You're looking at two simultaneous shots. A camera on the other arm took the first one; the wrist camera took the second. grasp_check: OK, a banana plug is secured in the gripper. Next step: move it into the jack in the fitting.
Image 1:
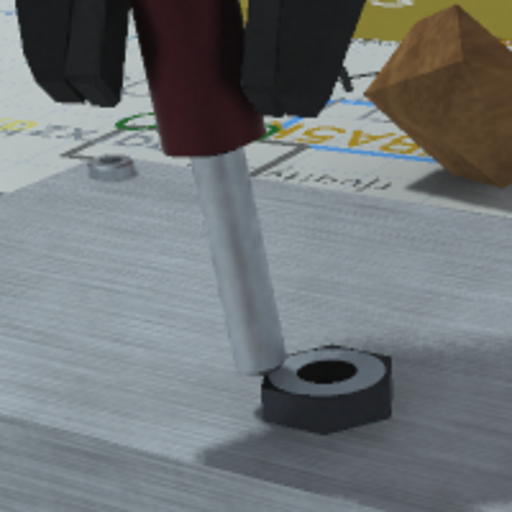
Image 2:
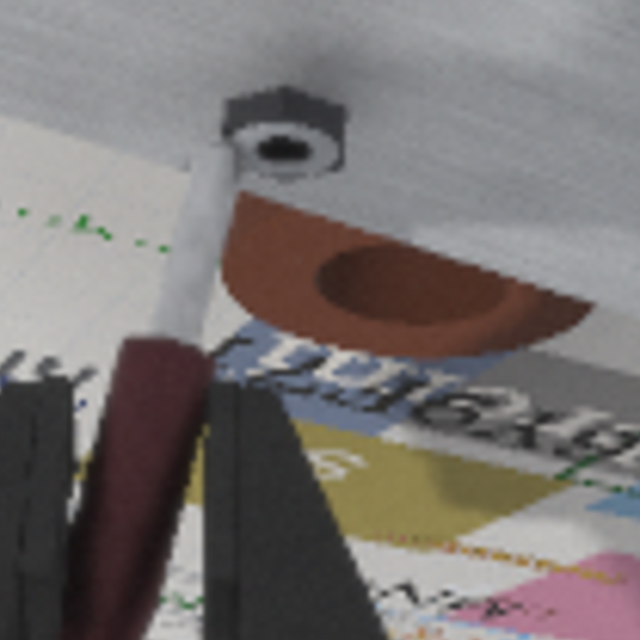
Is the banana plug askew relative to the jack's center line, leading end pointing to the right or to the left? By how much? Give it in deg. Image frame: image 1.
right, 8 deg
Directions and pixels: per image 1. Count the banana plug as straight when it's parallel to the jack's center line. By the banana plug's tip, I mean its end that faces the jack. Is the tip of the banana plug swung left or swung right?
It's swung right.
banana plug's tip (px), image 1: x=262, y=369
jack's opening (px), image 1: x=327, y=372
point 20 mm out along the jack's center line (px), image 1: x=313, y=114
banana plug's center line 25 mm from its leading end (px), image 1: x=194, y=47
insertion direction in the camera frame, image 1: [0.03, 0.95, 0.32]
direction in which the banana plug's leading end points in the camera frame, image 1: [0.17, 0.94, 0.31]
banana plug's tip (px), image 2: x=221, y=149
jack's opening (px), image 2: x=283, y=150
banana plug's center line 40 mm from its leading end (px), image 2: x=97, y=636
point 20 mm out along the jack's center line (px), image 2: x=264, y=386
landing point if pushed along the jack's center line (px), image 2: x=222, y=146
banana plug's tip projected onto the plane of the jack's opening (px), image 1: x=262, y=373
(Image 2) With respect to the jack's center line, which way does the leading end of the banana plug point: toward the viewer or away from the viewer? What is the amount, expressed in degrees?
0 deg
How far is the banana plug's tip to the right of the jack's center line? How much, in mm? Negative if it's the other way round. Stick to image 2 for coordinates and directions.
-4.8
